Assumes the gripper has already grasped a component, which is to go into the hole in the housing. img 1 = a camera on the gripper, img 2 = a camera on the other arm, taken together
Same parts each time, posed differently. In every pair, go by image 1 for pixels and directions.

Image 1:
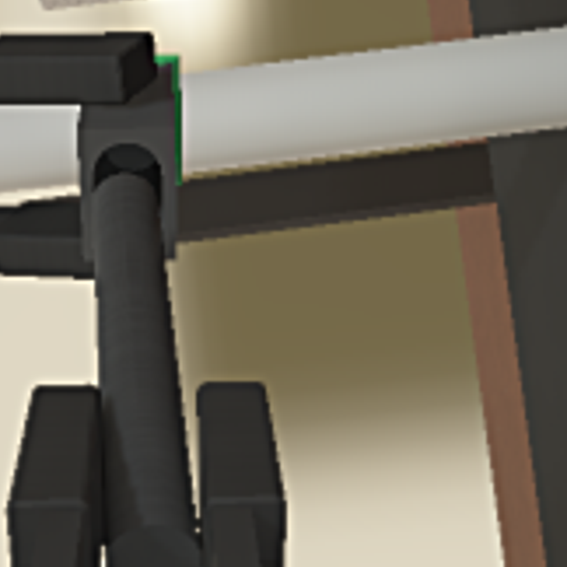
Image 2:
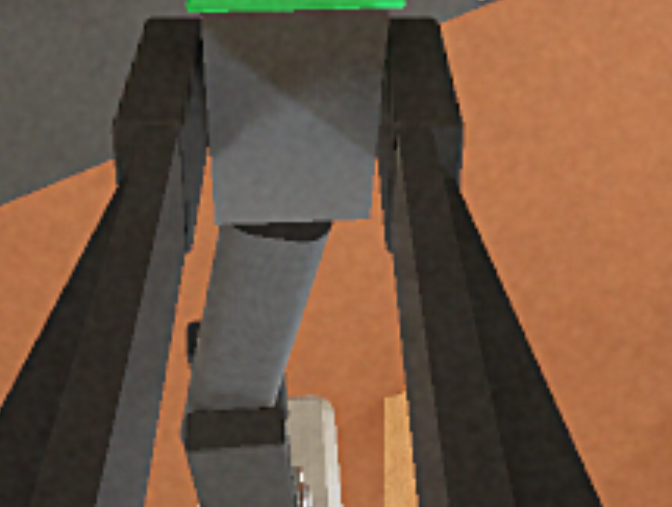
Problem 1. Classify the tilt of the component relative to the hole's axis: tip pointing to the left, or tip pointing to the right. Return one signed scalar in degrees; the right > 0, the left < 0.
-3.9

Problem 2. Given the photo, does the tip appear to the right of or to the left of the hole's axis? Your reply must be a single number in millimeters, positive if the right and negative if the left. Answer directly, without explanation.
0.2

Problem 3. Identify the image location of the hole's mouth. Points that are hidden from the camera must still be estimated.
x=128, y=196

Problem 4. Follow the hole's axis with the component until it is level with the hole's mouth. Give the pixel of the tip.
x=128, y=206

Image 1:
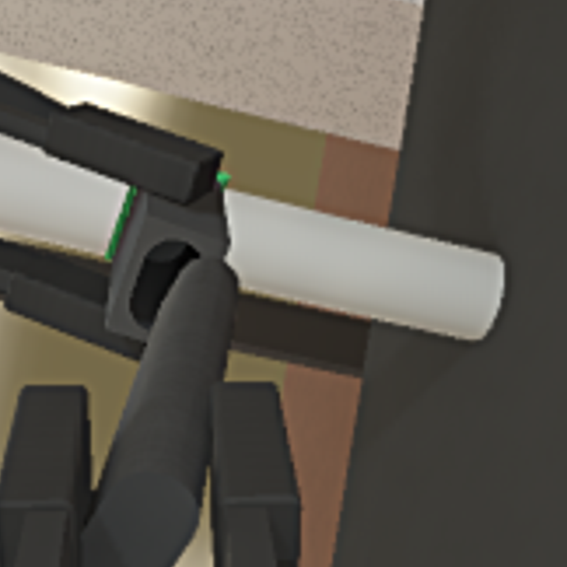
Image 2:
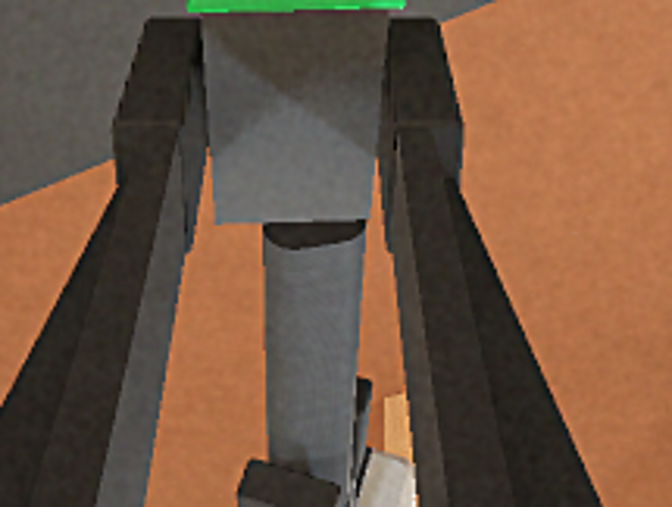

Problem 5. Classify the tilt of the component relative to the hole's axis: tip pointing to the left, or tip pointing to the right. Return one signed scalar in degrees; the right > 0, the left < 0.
6.2

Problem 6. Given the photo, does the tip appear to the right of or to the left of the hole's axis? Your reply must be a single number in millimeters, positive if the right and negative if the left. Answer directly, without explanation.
5.3

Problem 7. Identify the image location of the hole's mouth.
x=167, y=287

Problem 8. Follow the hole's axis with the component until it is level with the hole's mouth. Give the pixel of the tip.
x=196, y=272

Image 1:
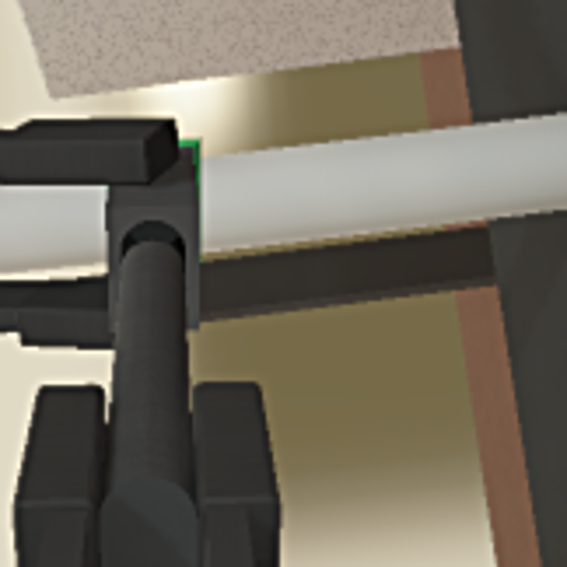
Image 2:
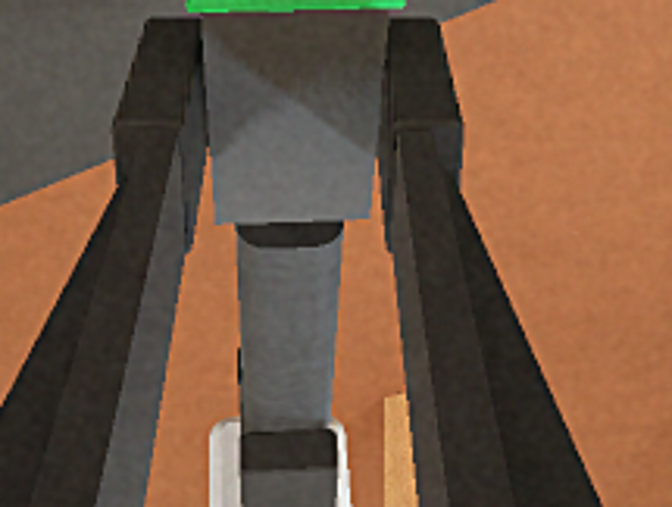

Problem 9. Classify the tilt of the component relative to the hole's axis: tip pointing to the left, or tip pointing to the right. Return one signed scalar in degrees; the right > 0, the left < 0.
0.0

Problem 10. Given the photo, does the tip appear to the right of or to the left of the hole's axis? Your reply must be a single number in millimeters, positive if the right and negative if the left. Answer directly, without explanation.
0.0

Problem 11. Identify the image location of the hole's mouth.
x=153, y=270

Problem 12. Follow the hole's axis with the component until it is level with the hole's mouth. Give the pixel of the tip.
x=153, y=270

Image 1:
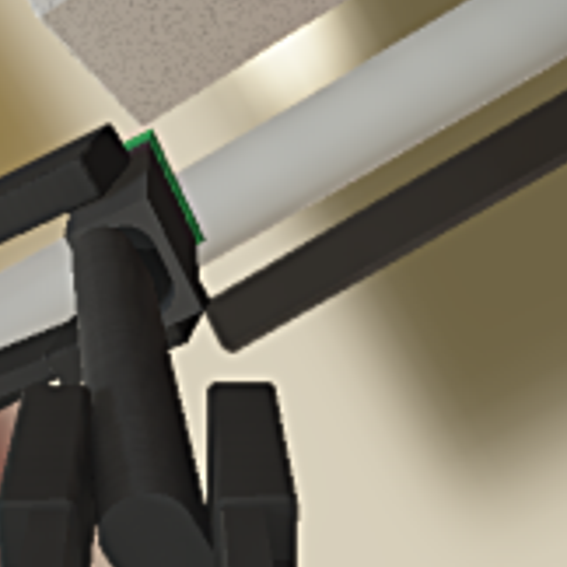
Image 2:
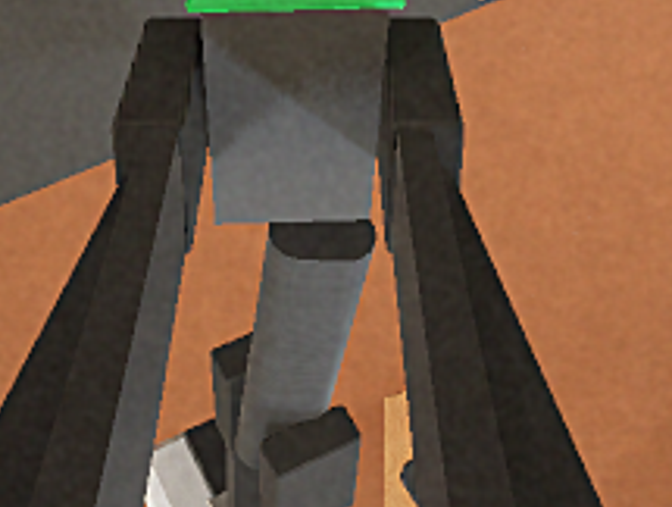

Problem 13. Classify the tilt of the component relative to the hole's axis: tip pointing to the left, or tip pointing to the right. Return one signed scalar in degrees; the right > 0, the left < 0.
-5.8

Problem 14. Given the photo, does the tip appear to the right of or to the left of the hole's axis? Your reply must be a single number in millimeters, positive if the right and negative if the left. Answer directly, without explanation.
-3.5

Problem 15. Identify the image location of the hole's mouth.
x=133, y=274

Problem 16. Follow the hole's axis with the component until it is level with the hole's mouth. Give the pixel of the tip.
x=115, y=251
